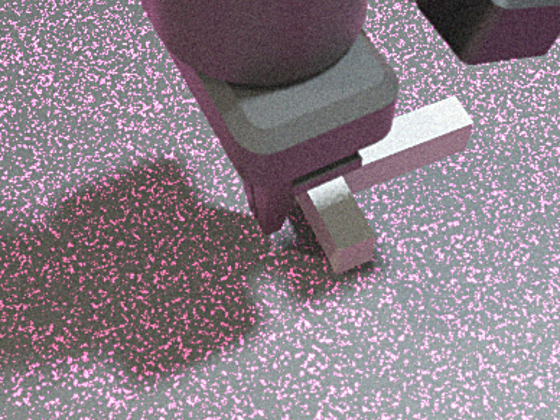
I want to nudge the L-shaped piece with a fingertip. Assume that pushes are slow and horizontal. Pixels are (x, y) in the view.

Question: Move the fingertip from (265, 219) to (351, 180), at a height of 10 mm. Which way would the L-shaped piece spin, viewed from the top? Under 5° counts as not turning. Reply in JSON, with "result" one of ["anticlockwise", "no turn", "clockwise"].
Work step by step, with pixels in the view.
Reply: In the view, it goes mostly right.
The center of mass is at (369, 172).
The push's line passes through the center of mass.
Pushing right, through the center of mass, slides it with almost no turn.
Answer: {"result": "no turn"}
